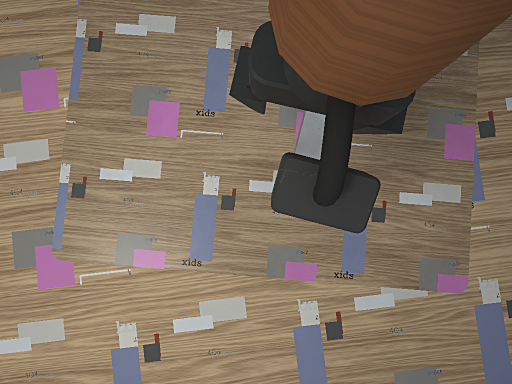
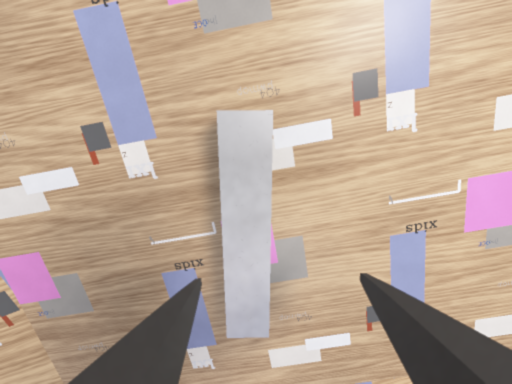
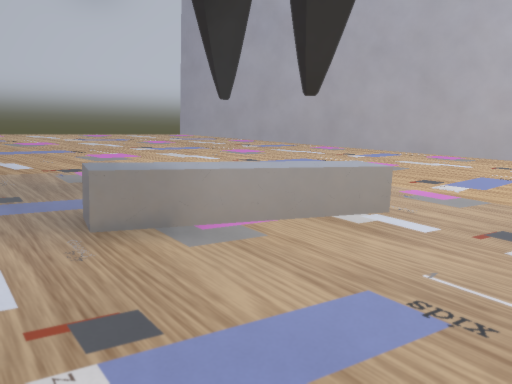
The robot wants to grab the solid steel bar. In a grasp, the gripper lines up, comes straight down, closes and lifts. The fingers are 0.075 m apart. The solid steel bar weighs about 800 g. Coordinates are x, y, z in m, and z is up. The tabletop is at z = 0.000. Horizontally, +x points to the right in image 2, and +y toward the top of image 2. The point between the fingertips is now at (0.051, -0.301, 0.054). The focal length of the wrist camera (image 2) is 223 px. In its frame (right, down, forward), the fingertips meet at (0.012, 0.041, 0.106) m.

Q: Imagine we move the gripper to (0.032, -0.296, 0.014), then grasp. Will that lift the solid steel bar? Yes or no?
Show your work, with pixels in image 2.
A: Open fingertips: (185, 234) and (302, 230)
Their height above the table: 0.014 m
Way in: clear.
The fingers overlap it by 0.010 m from their tips.
Width at the pads: 0.029 m
Once gripped, the pads press on it head-on.
Weight: about 800 g
Center of mass: (247, 231), 0.001 m horizontally from the middle of where it's gripped
The pads can hold that.
Answer: Yes

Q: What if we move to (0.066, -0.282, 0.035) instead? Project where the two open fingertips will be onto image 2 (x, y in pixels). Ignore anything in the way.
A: (235, 227) and (375, 222)

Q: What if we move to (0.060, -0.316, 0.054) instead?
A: (221, 307) and (373, 302)

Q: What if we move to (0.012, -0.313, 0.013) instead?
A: (156, 256) and (269, 253)
